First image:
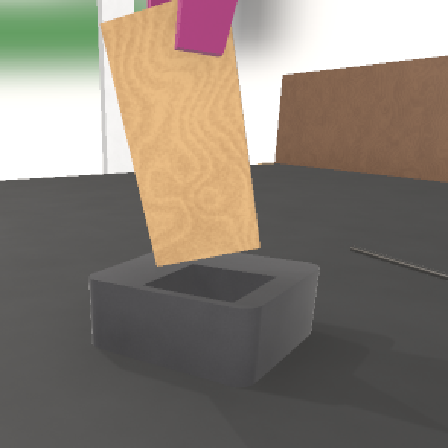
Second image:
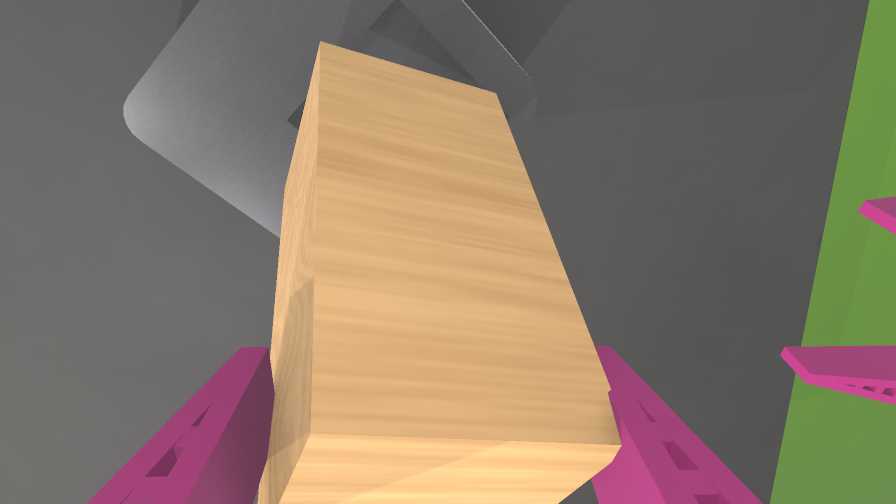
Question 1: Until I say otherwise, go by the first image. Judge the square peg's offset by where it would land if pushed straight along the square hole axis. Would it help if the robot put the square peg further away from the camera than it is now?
No

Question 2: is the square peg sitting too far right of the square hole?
no

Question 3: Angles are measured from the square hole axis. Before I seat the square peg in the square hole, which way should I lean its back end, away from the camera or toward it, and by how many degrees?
Away from the camera, by 7 degrees.

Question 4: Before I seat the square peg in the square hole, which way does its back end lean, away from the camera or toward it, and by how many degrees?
Toward the camera, by 7 degrees.

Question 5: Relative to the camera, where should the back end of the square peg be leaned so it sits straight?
Away from the camera

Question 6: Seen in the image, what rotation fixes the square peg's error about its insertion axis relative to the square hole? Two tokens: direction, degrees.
clockwise 26

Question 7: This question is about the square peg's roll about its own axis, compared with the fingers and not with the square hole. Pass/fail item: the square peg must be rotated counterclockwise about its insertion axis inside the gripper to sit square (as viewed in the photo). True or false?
True

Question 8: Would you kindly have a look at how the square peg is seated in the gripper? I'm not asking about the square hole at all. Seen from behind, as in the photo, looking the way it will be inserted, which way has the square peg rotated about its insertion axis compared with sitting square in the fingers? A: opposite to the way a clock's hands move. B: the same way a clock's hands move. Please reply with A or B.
B

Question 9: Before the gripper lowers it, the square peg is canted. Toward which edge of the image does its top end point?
Left
